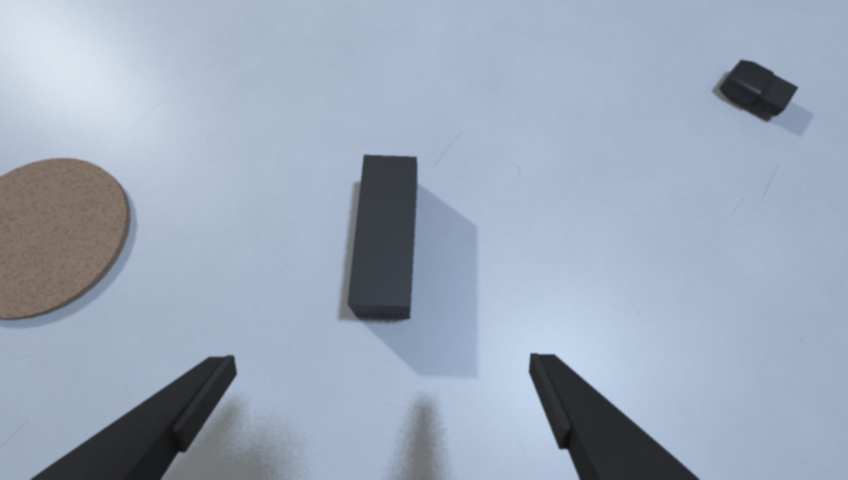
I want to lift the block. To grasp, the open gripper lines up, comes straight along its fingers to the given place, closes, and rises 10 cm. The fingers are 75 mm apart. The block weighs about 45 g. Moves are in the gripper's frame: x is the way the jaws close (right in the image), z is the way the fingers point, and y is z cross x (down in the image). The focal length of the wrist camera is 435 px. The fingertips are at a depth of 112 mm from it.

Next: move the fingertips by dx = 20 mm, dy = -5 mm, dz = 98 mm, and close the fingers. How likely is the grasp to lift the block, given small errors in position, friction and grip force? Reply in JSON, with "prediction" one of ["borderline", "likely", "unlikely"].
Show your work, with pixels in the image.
Open fingertips: (362, 232) and (523, 231)
Their height above the table: 19 mm
Way in: a finger hits the block at (356, 243).
Answer: {"prediction": "unlikely"}

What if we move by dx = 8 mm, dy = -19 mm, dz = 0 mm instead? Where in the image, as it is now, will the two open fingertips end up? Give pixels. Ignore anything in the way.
(259, 296) and (568, 294)

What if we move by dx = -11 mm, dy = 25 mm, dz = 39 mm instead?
(259, 360) and (468, 358)

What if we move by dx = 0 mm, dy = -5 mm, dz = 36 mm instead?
(278, 287) and (504, 286)
